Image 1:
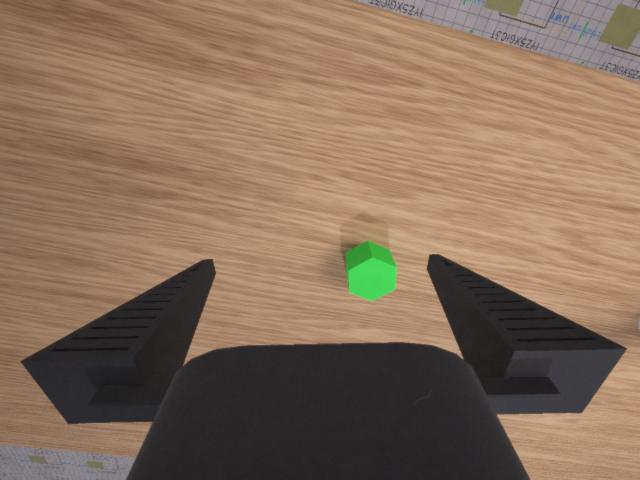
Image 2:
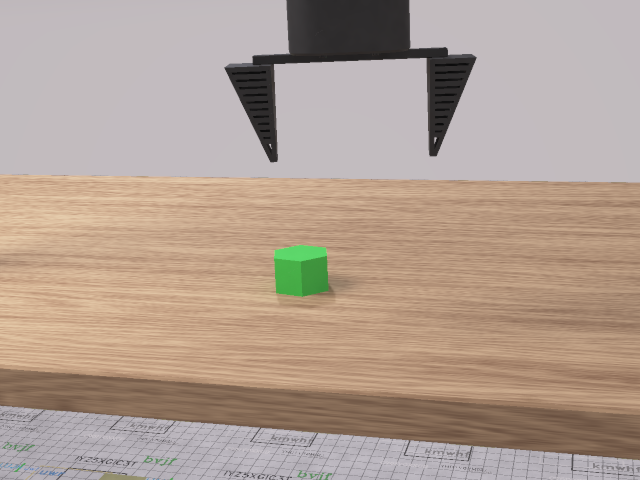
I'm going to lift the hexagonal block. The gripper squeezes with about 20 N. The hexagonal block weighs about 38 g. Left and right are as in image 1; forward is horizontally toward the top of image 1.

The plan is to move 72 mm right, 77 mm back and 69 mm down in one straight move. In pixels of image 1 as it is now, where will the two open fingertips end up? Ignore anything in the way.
[344, 295] and [471, 292]

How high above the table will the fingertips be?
48 mm

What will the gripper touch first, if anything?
Nothing

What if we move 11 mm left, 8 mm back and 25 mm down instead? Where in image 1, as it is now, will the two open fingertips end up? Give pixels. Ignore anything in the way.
[210, 253] and [392, 249]

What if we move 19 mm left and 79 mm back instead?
[206, 372] and [374, 368]
